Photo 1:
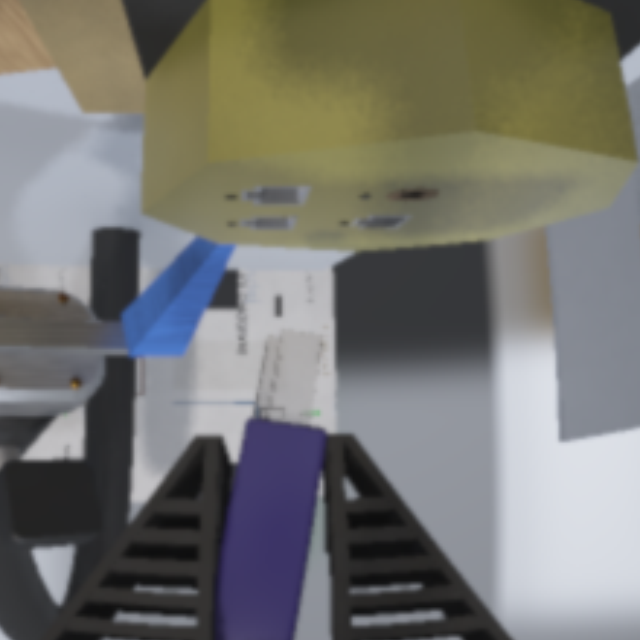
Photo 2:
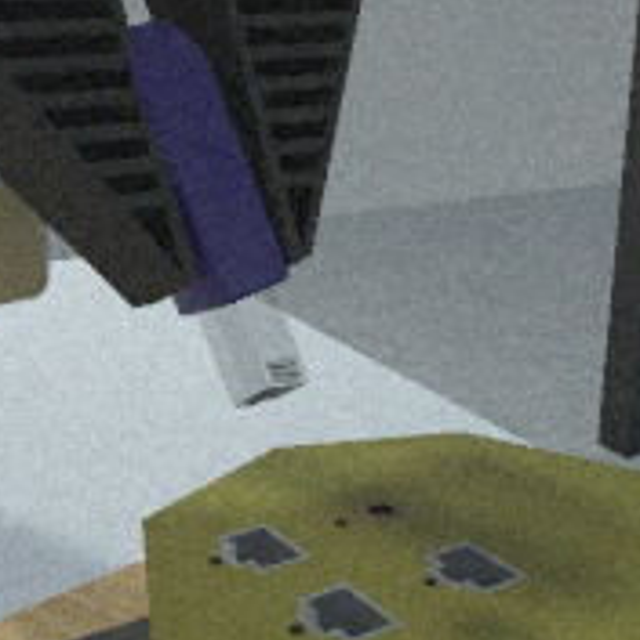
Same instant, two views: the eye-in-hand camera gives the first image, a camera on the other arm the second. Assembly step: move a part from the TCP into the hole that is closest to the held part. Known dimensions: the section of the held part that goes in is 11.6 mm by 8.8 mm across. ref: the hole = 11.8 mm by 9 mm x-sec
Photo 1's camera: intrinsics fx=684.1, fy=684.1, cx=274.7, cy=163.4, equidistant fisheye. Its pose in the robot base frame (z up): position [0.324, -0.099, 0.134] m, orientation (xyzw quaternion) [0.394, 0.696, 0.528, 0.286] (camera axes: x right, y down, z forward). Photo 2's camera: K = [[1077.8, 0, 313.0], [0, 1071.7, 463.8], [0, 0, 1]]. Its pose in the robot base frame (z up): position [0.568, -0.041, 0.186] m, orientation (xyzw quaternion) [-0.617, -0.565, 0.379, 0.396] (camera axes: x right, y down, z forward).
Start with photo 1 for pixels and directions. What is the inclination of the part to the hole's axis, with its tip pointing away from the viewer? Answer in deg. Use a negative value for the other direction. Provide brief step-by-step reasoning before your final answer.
If it were straight, the part would be seen about 89° from end-on
It's seen about 70° from end-on
Its rear end leans 89 - 70 = 19° toward the viewer, so its tip points away from the viewer
=> +19
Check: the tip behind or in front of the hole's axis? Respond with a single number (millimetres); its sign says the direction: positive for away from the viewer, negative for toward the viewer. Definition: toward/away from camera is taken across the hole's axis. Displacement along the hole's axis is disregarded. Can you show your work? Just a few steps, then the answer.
Photo 1: tip at [301, 344], hole at [280, 195]
Photo 2: tip at [272, 393], hole at [263, 547]
Let g be the gap along the axis, d the offset away from photo 1's camera, and s the offset to the right in photo 1
s ≈ 2.8 mm
In photo 1 it looks 24.2 mm out along the axis: 0.97 g + 0.23 d = 24.2
In photo 2 it looks 22.8 mm out along the axis: 0.88 g - 0.39 d + 0.26 s = 22.8
Solving: g = 25.0 mm, d = -0.2 mm
=> -0.2
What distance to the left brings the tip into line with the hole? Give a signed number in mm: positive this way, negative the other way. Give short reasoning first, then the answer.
Tip at [301, 344], hole at [280, 195]
Gap along the axis ≈ 25.0 mm
Pushed straight in, it lands at [297, 195]
Its miss has a component of 16.8 px to the right
Scale that way ≈ 5.93 px/mm
Offset = 16.8 / 5.93 = 2.8 mm
=> +2.8
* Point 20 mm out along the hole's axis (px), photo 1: [283, 314]
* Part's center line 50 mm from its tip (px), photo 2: [140, 60]
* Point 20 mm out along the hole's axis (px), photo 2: [257, 428]
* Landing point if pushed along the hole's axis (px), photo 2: [277, 541]
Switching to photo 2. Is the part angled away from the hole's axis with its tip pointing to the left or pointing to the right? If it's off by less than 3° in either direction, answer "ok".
Right
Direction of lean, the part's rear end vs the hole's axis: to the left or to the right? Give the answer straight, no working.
Left
